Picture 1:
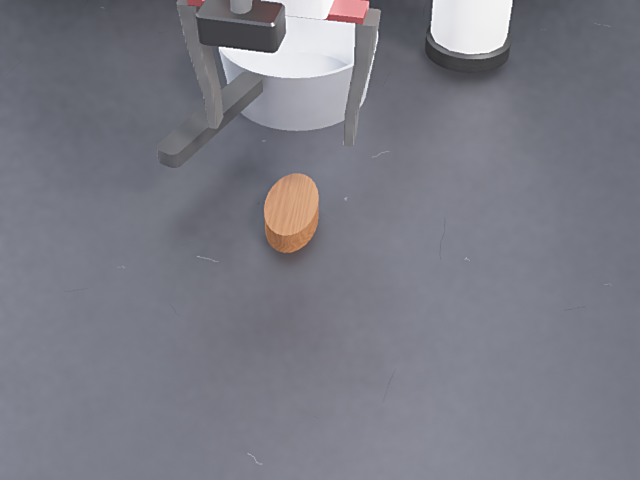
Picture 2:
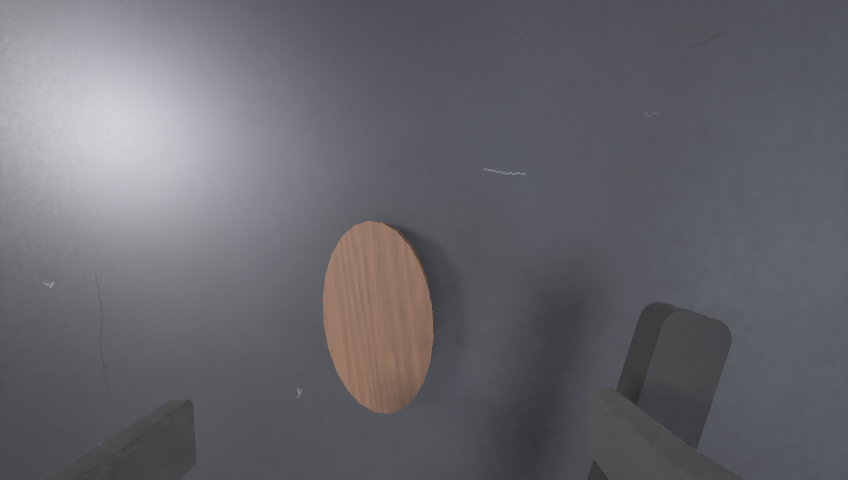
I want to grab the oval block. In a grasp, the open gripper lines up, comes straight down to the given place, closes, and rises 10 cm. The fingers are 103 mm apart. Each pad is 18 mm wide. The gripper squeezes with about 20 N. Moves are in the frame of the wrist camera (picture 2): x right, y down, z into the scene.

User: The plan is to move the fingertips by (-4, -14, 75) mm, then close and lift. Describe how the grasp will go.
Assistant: It's held firmly, and lifts cleanly.
